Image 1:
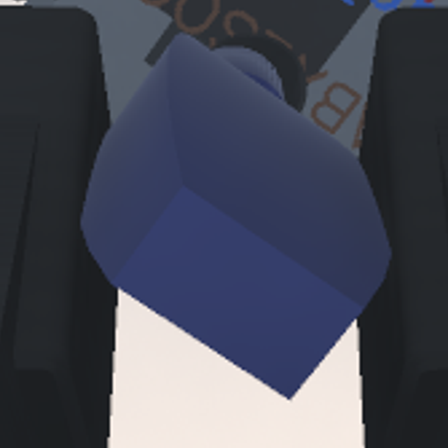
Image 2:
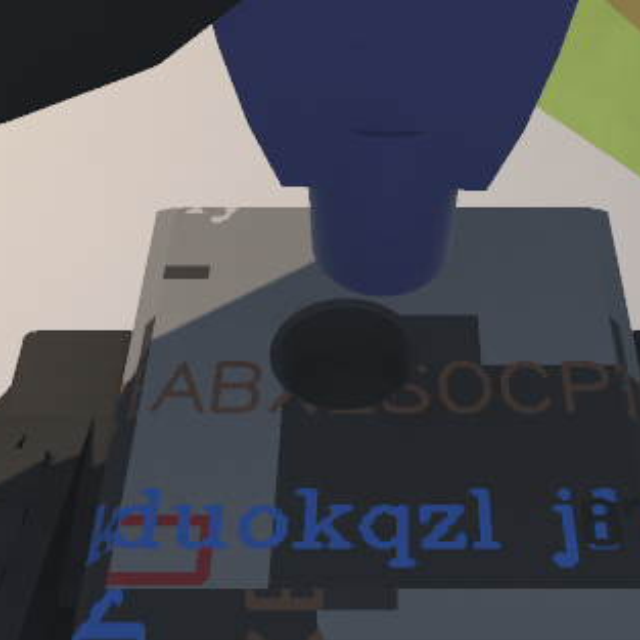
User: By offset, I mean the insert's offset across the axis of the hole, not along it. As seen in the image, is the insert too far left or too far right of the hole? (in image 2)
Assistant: Too far right
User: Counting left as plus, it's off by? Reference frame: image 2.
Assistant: -1.9 mm
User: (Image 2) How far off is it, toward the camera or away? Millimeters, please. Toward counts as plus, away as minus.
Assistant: +0.6 mm
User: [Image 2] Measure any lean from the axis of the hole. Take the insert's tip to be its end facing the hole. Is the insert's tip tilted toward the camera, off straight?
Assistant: No.
